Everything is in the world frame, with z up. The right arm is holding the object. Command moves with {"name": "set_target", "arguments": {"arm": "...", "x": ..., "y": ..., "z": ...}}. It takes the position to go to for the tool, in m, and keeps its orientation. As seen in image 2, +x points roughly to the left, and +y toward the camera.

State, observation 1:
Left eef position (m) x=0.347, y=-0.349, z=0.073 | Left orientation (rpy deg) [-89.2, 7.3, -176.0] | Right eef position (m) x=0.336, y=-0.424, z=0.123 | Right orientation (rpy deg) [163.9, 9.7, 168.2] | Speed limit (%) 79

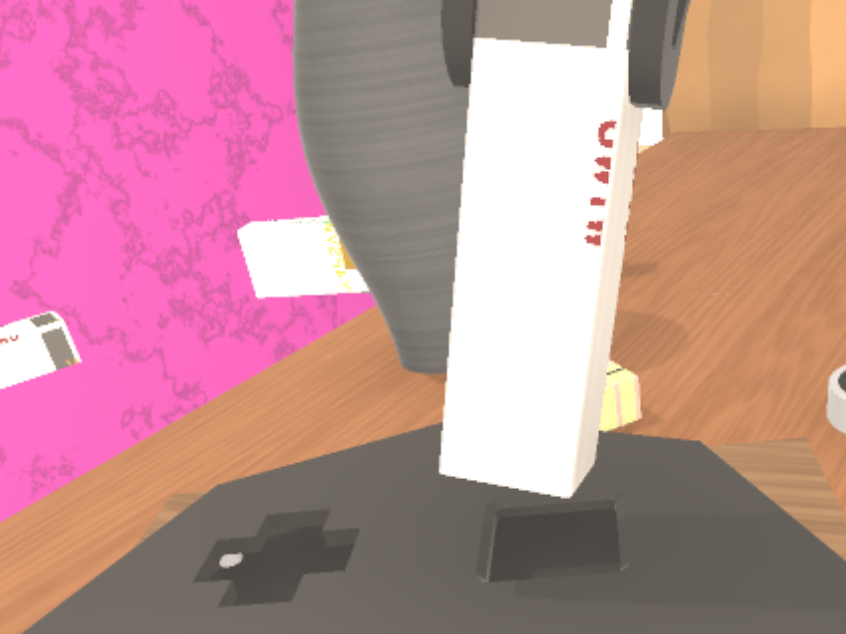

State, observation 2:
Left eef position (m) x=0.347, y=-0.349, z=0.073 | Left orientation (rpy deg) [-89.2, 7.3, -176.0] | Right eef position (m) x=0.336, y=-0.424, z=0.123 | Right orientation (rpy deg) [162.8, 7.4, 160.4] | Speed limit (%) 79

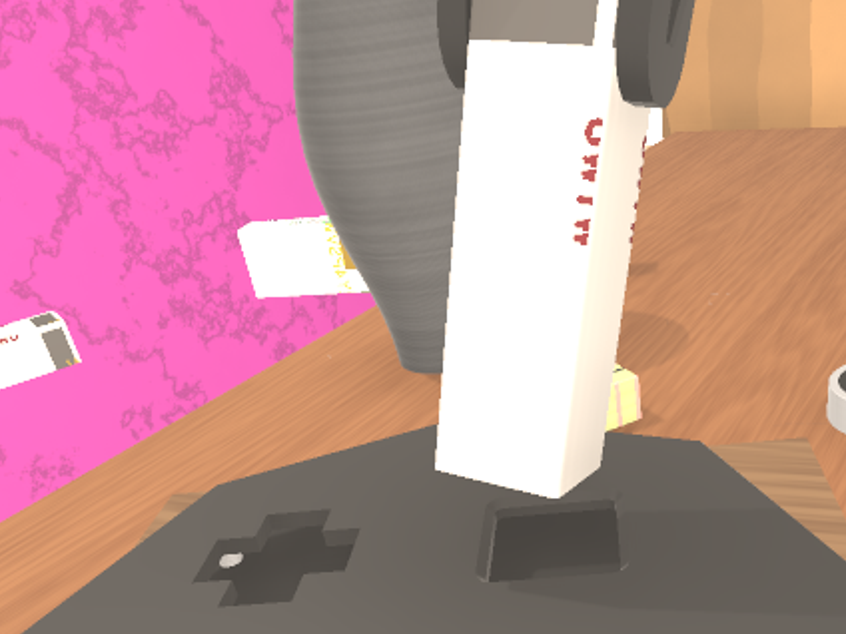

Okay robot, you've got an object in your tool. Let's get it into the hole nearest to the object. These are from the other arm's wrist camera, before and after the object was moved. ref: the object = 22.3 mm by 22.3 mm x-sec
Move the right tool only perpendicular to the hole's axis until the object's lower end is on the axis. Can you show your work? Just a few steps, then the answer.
Now at x=0.336, y=-0.424, z=0.123
Move by x=-0.004, y=-0.003, z=0.000
x: 0.336 - 0.004 = 0.332
y: -0.424 - 0.003 = -0.427
z: 0.123 + 0.000 = 0.123
Answer: {"name": "set_target", "arguments": {"arm": "right", "x": 0.332, "y": -0.427, "z": 0.123}}
